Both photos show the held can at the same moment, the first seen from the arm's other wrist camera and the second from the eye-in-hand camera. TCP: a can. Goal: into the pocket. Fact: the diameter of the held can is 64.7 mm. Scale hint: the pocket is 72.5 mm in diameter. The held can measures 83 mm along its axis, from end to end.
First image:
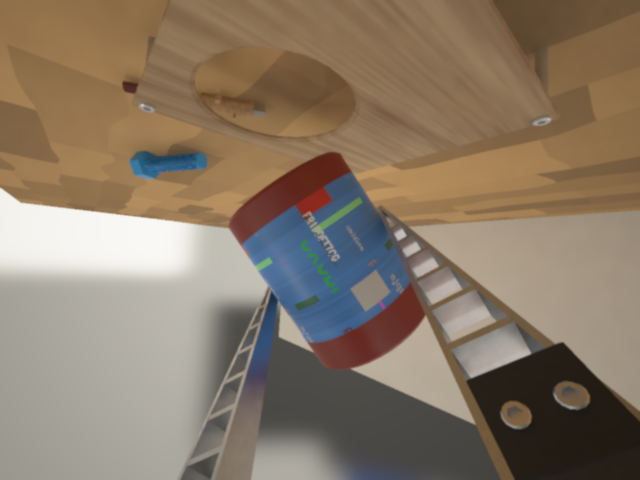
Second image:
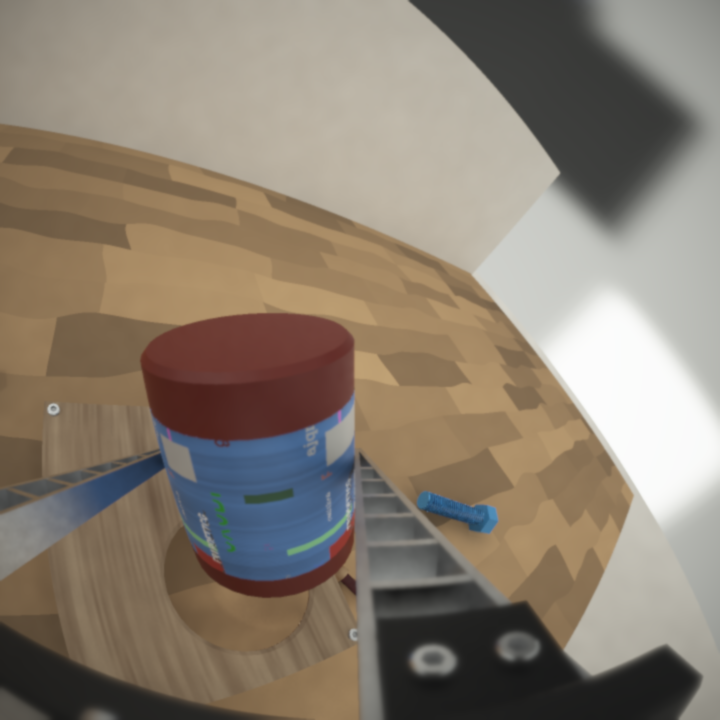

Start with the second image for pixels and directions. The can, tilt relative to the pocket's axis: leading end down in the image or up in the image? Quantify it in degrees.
Down, 19°
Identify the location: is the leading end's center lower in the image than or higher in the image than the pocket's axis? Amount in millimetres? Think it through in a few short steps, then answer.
Leading end at (273, 535), pocket at (241, 576)
Gap along the axis ≈ 36.2 mm
Pushed straight in, it lands at (244, 557)
Its miss has a component of 20.0 px up in the image
Scale that way ≈ 1.92 px/mm
Offset = 20.0 / 1.92 = 10.4 mm
Answer: Higher, 10.4 mm
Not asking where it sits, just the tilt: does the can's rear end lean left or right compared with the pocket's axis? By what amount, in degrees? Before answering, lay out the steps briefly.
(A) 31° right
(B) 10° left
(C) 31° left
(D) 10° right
Leading end at (273, 535)
50 mm back along its center line: (256, 430)
If it were straight, that would be at (336, 485)
The difference has a component of 78.0 px left
At about 3.04 px/mm, that's 78.0 / 3.04 = 25.7 mm
Its rear end leans asin(25.7 / 50) = 31° that way, so its leading end points right
Answer: C
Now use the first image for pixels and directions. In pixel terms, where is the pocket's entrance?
(278, 107)
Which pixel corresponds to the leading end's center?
(283, 189)
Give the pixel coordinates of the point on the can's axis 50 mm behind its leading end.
(339, 272)
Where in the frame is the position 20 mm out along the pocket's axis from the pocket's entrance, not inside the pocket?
(275, 149)
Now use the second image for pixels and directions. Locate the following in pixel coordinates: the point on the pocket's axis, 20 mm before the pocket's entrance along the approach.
(255, 568)
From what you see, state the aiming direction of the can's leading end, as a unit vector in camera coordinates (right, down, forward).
[-0.01, 0.95, 0.32]
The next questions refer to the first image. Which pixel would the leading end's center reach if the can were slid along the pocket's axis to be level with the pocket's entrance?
(288, 118)
